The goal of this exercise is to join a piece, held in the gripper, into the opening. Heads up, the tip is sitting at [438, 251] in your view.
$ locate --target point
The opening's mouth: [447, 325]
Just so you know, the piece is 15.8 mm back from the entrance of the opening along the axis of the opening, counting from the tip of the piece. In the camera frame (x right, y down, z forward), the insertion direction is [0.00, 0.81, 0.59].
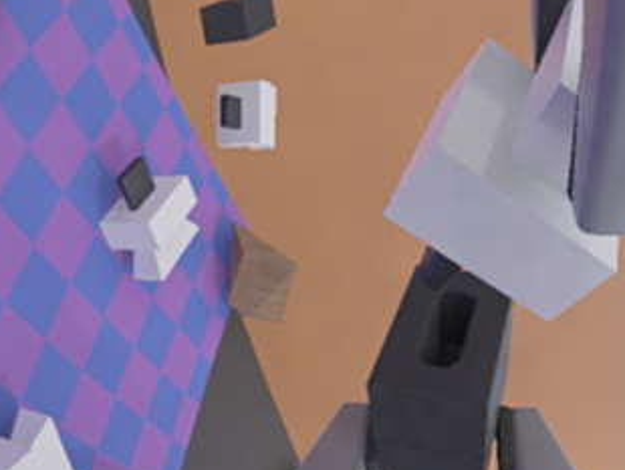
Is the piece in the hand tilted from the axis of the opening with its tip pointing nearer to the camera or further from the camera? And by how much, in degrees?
further, 13°
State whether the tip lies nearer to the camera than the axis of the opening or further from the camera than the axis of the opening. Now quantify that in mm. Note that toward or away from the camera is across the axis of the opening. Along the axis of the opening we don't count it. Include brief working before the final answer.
Tip at [438, 251], opening at [447, 325]
Gap along the axis ≈ 15.8 mm
Pushed straight in, it lands at [440, 323]
Its miss has a component of 1.5 px further from the camera
Scale that way ≈ 4.03 px/mm
Offset = 1.5 / 4.03 = 0.4 mm
Final answer: further, 0.4 mm
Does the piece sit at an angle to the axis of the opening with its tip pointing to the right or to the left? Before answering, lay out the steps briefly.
Tip at [438, 251]
30 mm back along its center line: [560, 124]
If it were straight, that would be at [435, 69]
The difference has a component of 122.2 px to the right
At about 7.72 px/mm, that's 122.2 / 7.72 = 15.8 mm
Its tail end leans asin(15.8 / 30) = 32° that way, so its tip points to the left
Final answer: left
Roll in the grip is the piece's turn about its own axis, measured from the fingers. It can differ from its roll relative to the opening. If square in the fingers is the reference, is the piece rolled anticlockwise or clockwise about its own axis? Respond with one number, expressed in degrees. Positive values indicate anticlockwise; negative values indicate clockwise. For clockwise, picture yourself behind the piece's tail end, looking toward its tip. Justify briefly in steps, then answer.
Across its tip, its midline runs from [427, 244] to [450, 259]
Square in the fingers, that would run from [426, 245] to [450, 257]
So it's rolled about 7° clockwise
Final answer: -7
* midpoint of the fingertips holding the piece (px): [576, 125]
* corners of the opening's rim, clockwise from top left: [440, 287], [477, 292], [456, 368], [414, 361]
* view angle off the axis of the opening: 46°
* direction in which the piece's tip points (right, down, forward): [-0.53, 0.55, 0.65]
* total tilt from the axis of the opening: 34°
